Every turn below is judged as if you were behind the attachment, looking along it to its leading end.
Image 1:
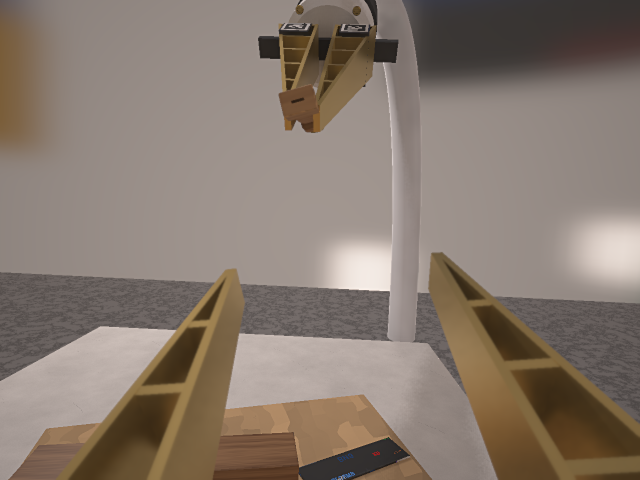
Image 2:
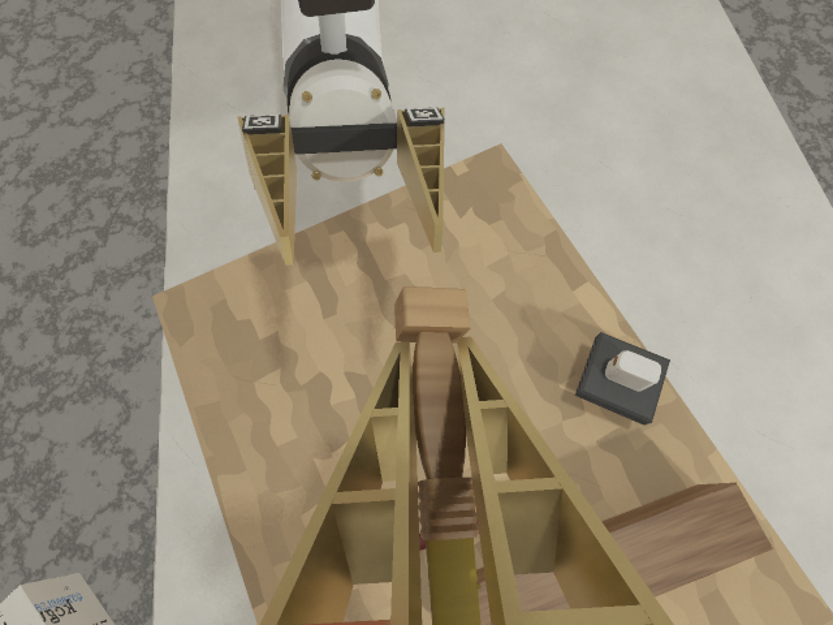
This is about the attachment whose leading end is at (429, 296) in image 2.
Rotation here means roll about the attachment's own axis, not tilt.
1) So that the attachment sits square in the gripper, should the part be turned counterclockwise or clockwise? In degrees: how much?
Counterclockwise, 17.5°
